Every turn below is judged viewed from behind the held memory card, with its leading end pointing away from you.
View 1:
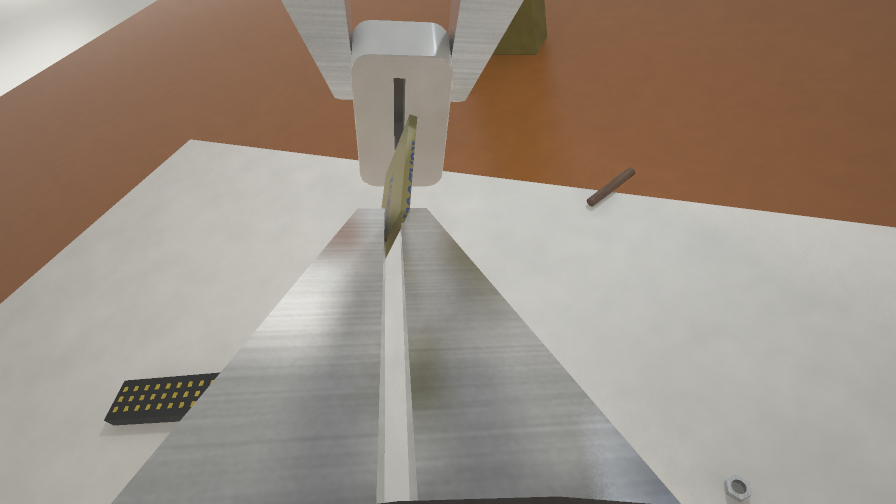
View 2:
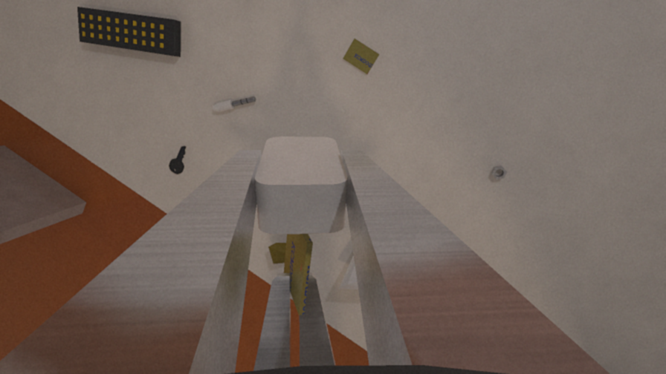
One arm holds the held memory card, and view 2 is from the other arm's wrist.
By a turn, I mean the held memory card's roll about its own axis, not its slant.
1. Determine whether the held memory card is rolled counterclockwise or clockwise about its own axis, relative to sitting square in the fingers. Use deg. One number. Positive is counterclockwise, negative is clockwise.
-16
